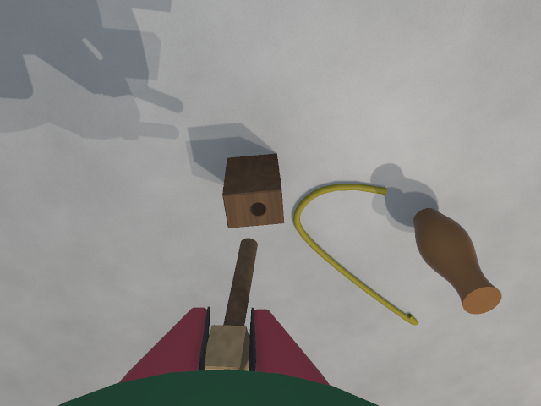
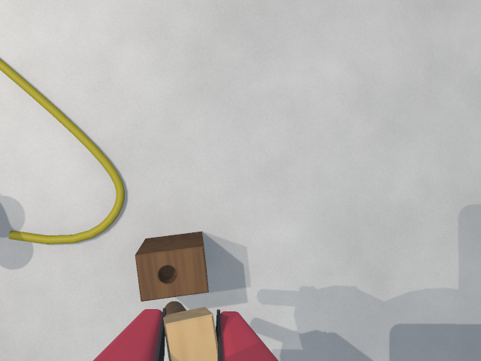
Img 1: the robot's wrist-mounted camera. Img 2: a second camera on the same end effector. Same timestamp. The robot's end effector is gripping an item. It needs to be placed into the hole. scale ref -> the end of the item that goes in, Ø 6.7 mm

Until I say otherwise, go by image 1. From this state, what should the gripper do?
Tilt the item's back end 7.6° right and 9.8° toward the camera, pivoting on its tip. Move the item 4 mm right and 5 mm away from the camera. Then guide it straight in.
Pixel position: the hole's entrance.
[258, 209]
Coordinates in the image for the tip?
[249, 243]
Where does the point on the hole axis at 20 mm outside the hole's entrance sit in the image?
[258, 235]
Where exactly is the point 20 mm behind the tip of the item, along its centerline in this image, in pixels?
[241, 285]
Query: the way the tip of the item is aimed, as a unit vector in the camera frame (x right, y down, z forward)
[0.10, -0.66, 0.75]
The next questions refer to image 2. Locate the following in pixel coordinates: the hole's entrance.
[167, 274]
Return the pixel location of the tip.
[173, 311]
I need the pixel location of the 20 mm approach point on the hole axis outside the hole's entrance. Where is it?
[164, 288]
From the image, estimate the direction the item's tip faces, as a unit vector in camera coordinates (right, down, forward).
[-0.22, 0.13, 0.97]
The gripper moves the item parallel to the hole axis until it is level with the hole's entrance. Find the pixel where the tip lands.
[177, 286]
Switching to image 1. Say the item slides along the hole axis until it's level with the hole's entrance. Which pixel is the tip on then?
[249, 201]
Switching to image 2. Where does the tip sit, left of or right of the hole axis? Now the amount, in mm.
4 mm right
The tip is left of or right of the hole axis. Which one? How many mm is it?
4 mm right
